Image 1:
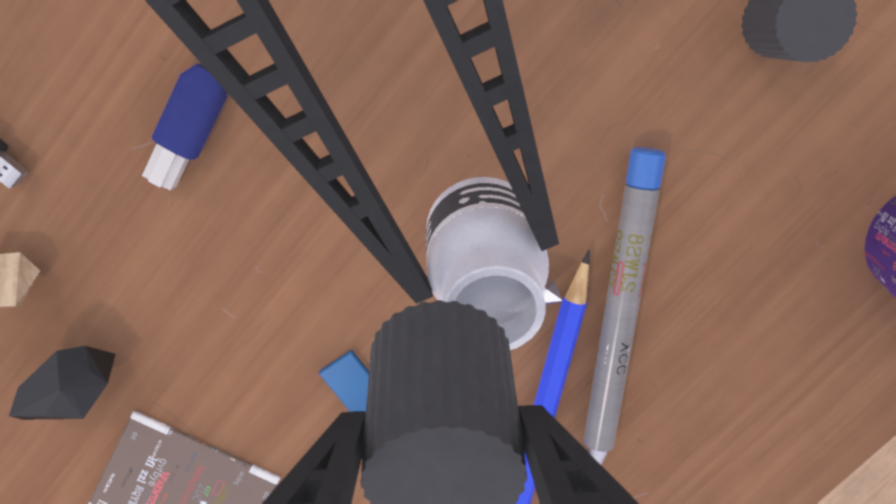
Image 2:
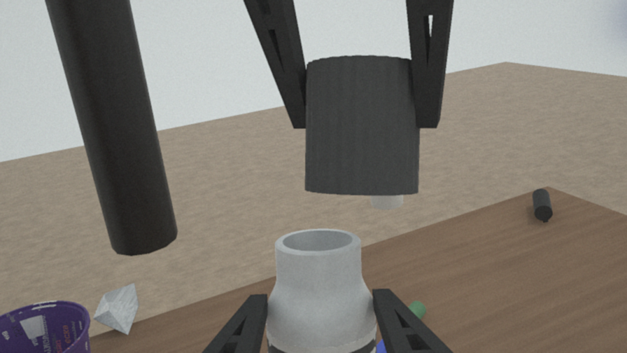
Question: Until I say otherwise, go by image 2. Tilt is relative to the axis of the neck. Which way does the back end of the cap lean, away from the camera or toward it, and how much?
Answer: Away from the camera, 7.4 degrees.
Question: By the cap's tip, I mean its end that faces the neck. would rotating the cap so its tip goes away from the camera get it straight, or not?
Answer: yes
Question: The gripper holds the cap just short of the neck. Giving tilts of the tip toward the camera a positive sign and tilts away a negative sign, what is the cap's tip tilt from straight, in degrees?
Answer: +7.4°
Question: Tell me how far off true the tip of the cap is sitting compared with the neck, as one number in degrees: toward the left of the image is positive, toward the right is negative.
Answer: 3.0°
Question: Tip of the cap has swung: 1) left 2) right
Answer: 1
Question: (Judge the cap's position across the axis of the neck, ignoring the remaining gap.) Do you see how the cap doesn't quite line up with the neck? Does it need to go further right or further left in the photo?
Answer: It needs to go further left.
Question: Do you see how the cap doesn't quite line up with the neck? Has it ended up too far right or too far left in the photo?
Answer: It's ended up too far right.
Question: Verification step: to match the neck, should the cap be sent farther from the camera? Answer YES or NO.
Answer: YES
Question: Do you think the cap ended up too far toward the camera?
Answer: Yes
